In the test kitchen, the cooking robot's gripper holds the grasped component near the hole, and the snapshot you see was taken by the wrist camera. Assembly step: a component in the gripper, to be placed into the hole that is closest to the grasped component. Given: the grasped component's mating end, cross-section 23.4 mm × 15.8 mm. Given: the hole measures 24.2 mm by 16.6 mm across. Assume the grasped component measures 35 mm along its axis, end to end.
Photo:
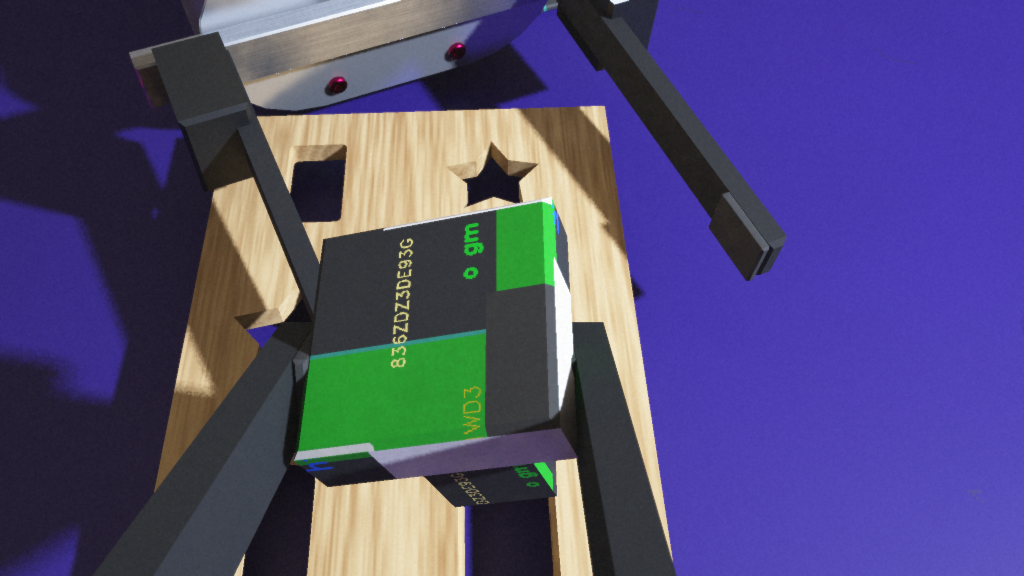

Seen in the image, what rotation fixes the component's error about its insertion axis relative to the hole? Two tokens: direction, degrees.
anticlockwise 3
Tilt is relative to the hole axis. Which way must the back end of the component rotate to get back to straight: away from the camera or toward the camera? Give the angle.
Away from the camera, 3°
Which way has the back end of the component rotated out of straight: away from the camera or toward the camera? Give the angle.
Toward the camera, 3°
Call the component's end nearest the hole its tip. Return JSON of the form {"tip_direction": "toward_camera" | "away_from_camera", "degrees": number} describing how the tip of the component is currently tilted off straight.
{"tip_direction": "away_from_camera", "degrees": 3}
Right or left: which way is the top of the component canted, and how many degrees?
Left, 16 degrees
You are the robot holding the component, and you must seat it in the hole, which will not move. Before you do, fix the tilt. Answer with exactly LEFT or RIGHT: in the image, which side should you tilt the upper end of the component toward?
RIGHT
